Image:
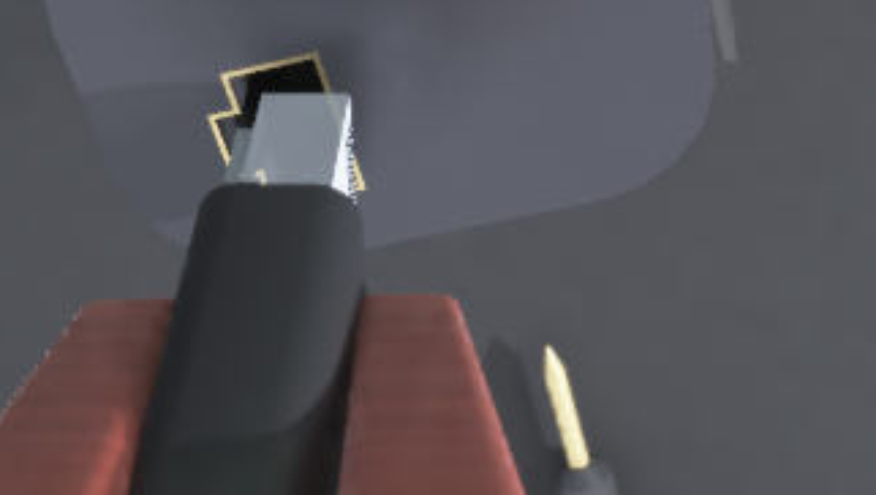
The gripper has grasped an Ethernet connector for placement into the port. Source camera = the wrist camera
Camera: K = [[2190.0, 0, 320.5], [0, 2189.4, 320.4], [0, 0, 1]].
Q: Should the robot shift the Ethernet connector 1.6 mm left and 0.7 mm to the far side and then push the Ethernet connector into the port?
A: Not yet. Tilt the Ethernet connector's back end 2° to the near side, pivoting on its tip. Roll it 14° counterclockwise, as seen from its back end. Then make that move, and guide it straight in.
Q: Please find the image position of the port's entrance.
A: (294, 132)
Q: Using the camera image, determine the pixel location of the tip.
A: (310, 155)
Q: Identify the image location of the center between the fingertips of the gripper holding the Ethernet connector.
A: (271, 325)
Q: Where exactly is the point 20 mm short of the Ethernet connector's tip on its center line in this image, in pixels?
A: (277, 319)
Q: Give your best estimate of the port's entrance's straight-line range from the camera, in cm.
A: 17.2 cm
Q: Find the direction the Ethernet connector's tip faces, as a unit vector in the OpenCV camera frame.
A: [0.11, -0.63, 0.77]
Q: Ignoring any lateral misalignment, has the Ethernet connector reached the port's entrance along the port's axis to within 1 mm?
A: no
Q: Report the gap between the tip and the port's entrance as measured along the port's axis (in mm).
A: 4.0 mm
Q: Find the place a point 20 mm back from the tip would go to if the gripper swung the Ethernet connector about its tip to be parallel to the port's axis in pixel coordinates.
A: (282, 311)
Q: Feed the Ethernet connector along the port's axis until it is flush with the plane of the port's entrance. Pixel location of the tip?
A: (315, 128)
